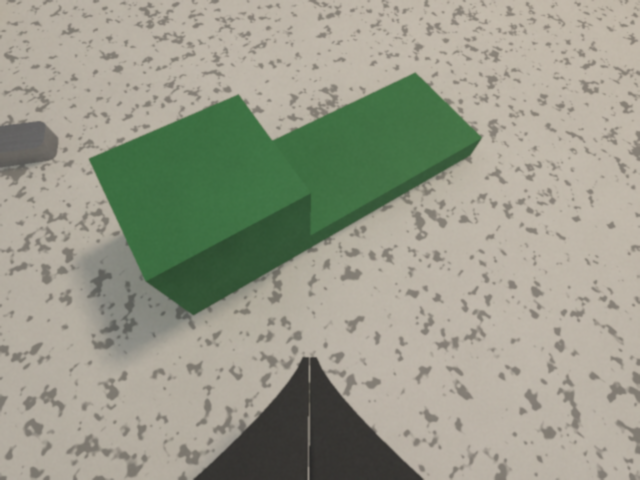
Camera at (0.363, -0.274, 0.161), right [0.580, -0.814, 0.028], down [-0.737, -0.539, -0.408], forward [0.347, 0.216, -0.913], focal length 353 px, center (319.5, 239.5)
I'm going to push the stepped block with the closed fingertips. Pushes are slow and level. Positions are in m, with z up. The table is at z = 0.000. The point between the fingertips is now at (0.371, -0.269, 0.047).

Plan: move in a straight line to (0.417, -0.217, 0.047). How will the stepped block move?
It slides along with almost no turn.

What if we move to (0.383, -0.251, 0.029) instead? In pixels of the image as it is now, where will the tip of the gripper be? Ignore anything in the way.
(290, 310)

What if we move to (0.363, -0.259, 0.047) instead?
(266, 366)

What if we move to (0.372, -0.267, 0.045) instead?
(305, 358)

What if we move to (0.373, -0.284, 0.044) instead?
(355, 389)

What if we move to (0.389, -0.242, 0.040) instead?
(277, 276)

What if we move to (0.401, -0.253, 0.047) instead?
(325, 261)

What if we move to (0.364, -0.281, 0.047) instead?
(328, 410)
